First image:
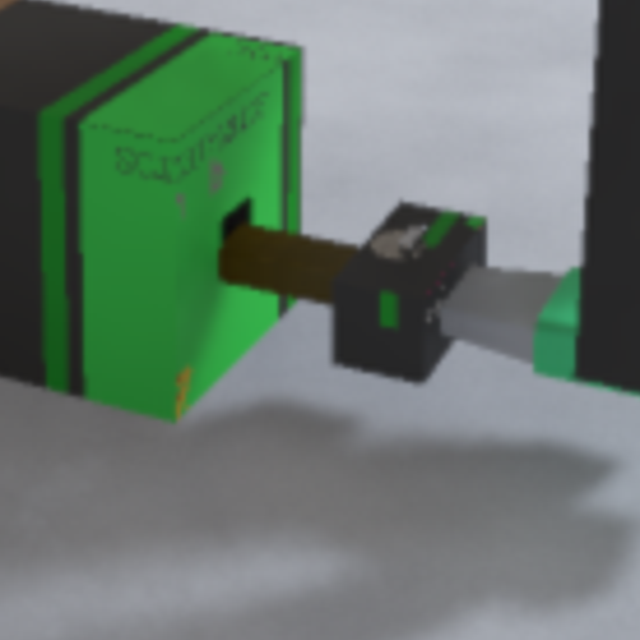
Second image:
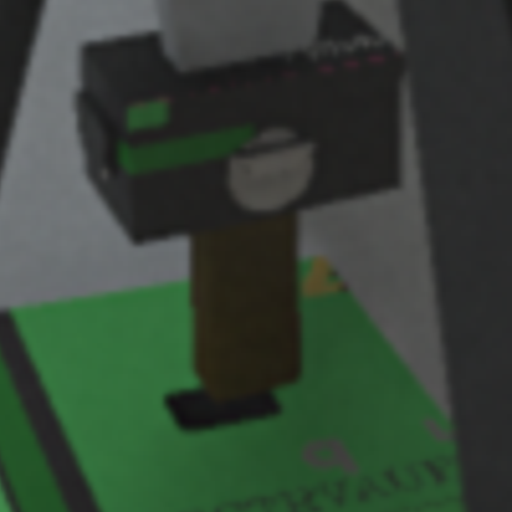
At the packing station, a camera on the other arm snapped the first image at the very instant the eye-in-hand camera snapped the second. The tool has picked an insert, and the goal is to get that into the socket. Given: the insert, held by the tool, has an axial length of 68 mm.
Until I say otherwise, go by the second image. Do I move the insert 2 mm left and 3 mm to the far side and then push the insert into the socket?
Not yet. That move goes the wrong way. Roll the insert 3 degrees clockwise, as seen from its rear end. Shift the insert 2 mm left and 3 mm to the near side. Then push it straight in.
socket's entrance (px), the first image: [236, 227]
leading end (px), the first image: [231, 252]
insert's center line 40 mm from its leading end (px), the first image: [536, 315]
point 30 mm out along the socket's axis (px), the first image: [457, 276]
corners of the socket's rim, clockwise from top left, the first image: [220, 219], [252, 192], [251, 235], [220, 263]
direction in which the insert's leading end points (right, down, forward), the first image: [-0.92, -0.13, 0.37]
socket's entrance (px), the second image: [222, 404]
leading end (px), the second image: [247, 377]
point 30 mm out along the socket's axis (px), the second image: [217, 72]
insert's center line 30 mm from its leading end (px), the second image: [239, 49]
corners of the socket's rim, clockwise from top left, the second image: [158, 394], [262, 374], [287, 414], [181, 435]
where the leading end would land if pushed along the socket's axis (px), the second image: [247, 384]
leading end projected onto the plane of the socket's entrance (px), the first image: [226, 251]
